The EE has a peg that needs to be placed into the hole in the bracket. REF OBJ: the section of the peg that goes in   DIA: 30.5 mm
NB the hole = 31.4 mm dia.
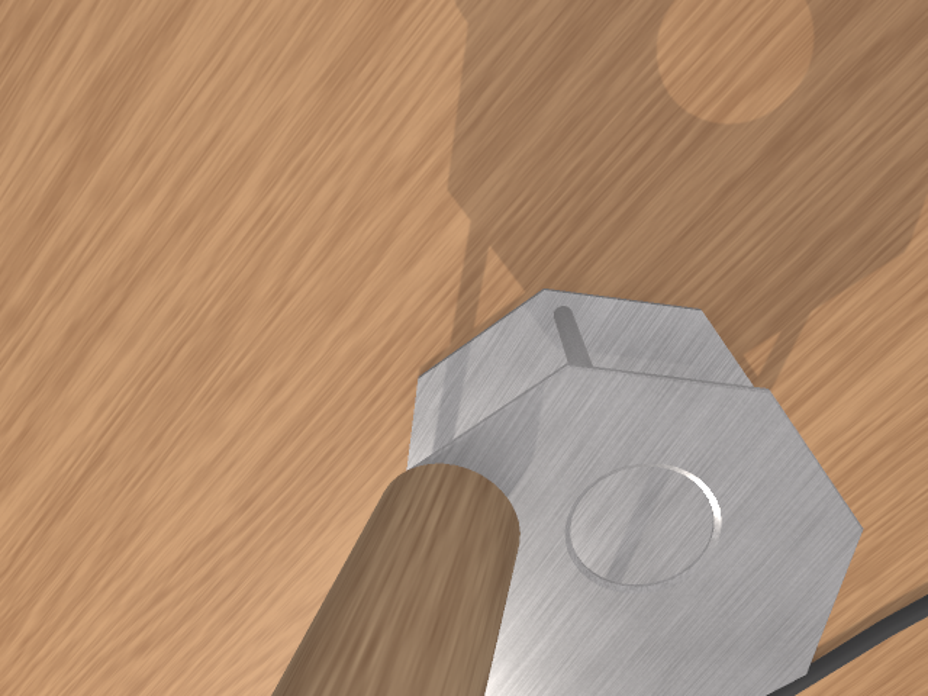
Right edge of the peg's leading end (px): (511, 519)
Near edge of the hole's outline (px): (635, 469)
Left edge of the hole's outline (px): (571, 541)
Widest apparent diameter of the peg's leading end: 127 px
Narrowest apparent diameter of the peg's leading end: 103 px
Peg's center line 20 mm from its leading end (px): (426, 583)
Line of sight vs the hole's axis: 37 deg
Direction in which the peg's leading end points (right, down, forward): [0.20, -0.37, 0.91]
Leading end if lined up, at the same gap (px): (646, 541)
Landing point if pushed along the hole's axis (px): (450, 511)
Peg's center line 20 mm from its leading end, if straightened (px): (447, 584)
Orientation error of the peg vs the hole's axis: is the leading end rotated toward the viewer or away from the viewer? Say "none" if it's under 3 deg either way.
none
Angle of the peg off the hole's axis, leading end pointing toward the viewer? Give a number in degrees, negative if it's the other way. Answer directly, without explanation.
-2
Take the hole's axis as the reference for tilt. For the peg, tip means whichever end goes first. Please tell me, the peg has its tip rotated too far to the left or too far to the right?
Too far to the right.
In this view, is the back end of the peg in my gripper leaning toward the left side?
Yes
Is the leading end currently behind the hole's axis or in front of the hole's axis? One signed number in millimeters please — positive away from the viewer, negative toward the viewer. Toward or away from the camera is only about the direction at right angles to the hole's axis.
-12.3
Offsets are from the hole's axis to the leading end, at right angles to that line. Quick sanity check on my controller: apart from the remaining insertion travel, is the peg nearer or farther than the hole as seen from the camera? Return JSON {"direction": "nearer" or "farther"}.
{"direction": "nearer"}
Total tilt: 12 deg
